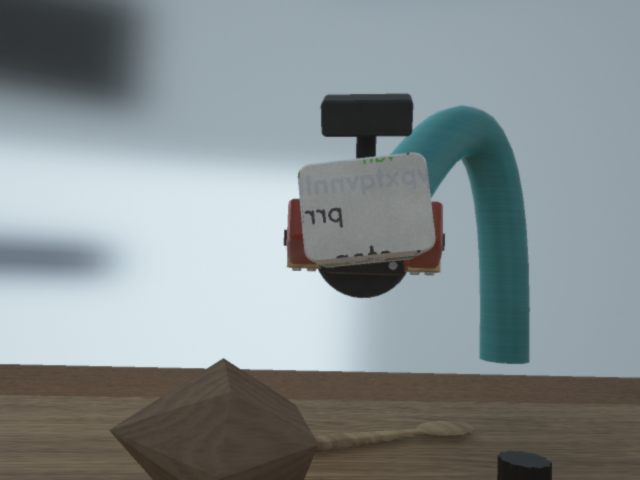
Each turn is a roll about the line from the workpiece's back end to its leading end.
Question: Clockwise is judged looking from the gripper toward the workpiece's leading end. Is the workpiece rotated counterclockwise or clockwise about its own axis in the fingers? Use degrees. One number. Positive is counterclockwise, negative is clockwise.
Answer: -7
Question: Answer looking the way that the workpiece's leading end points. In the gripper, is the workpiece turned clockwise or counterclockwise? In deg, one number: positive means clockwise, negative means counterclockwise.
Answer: 7
